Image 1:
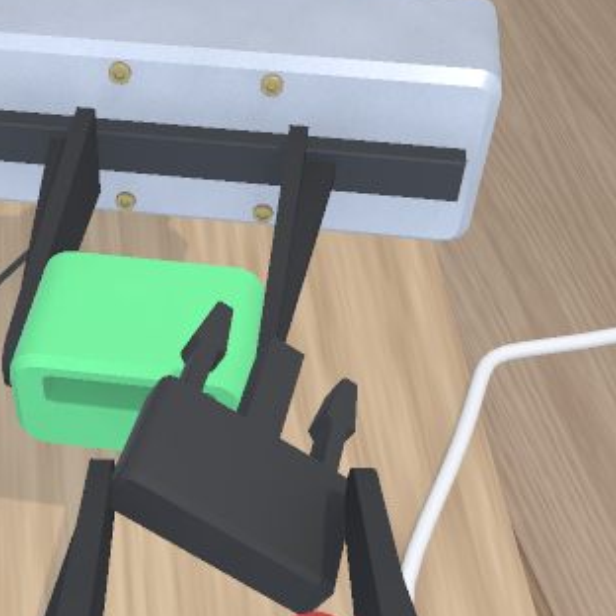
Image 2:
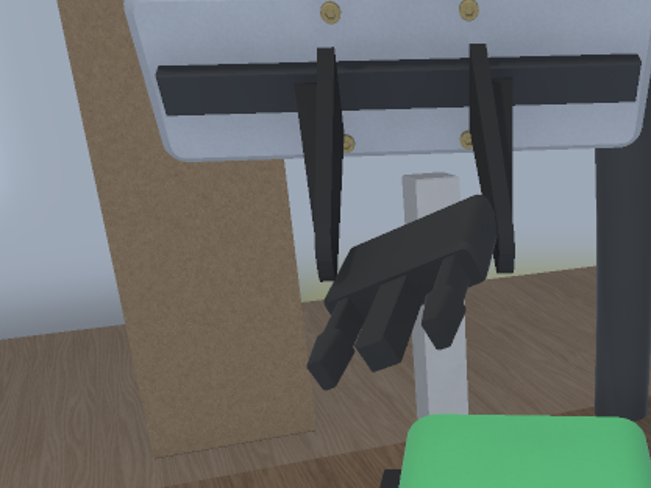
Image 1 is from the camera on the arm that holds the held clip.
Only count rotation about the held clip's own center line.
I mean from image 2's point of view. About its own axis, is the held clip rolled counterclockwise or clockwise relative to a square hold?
Counterclockwise
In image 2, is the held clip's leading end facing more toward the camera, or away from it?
Toward
